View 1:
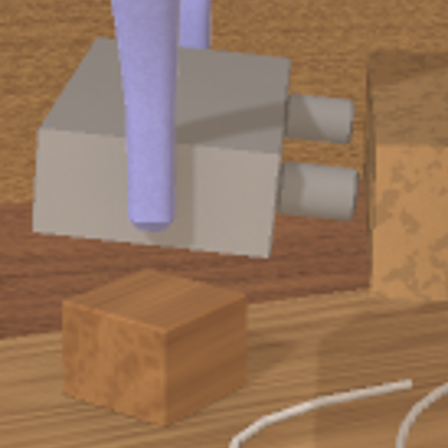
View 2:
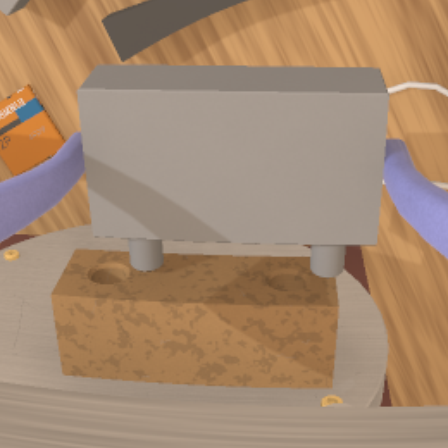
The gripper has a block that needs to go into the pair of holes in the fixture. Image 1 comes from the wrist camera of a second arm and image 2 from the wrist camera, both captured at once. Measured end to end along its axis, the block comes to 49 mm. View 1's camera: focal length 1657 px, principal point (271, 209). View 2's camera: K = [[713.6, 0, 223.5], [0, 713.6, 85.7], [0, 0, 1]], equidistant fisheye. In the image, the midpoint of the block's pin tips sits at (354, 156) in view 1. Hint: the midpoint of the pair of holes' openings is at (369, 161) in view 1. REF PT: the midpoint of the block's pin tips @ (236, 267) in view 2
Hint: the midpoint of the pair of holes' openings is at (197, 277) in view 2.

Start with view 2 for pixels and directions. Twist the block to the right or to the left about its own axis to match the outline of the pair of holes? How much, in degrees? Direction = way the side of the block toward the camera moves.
1 degree right
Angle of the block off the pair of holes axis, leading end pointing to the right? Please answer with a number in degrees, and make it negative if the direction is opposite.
1
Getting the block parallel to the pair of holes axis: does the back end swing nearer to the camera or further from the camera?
Further
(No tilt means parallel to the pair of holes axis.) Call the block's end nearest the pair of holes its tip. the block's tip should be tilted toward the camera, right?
yes
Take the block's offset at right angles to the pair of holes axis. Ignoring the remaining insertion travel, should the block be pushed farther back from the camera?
No.
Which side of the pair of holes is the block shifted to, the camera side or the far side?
The far side, 0.8 mm.
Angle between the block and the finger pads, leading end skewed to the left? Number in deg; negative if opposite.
0
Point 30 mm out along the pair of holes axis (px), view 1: (187, 157)
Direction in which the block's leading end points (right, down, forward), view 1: [0.99, 0.11, 0.00]
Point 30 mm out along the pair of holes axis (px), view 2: (194, 164)
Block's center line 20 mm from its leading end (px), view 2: (235, 196)
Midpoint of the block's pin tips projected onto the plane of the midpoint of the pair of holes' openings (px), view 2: (236, 275)
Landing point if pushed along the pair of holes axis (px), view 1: (367, 156)
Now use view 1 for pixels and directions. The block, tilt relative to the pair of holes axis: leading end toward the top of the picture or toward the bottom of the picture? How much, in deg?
5 degrees down
